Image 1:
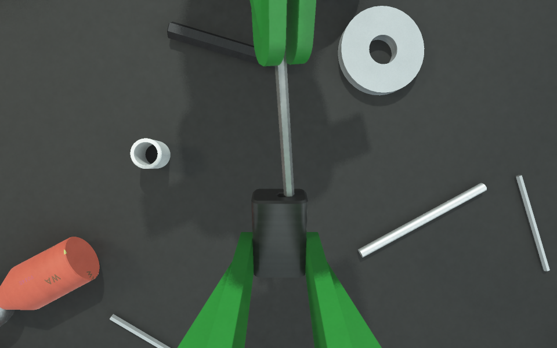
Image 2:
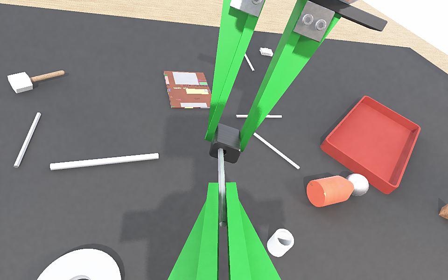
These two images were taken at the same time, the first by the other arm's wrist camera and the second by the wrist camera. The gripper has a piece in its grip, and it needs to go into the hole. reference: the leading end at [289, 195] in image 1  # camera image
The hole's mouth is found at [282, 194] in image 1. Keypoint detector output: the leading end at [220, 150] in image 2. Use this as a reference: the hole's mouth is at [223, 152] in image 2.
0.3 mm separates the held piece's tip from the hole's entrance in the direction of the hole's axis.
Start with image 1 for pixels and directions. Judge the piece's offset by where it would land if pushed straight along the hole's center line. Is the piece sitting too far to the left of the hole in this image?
No

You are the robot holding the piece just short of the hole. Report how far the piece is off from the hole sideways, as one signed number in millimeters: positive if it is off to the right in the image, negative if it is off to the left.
+2.4 mm

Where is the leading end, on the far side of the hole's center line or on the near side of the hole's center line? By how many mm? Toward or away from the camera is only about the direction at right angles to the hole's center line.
Near side, 1.1 mm

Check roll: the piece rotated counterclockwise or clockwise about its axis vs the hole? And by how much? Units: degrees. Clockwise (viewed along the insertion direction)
Can't tell exactly from this view: somewhere between 32 deg clockwise and 13 deg counterclockwise. A closer look or another angle would help.

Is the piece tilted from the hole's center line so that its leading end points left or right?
Right

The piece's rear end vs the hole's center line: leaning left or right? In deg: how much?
Left, 4 deg

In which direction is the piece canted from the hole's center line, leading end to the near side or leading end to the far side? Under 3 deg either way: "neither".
neither
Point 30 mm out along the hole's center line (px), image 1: [282, 113]
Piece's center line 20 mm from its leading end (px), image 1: [285, 142]
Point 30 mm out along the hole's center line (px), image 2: [221, 177]
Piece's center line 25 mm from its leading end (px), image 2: [221, 170]
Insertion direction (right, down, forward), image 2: [0.04, -0.45, 0.89]
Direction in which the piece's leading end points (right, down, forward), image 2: [-0.03, -0.46, 0.89]
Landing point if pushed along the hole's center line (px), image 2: [220, 150]
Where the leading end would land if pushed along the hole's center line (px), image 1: [289, 195]
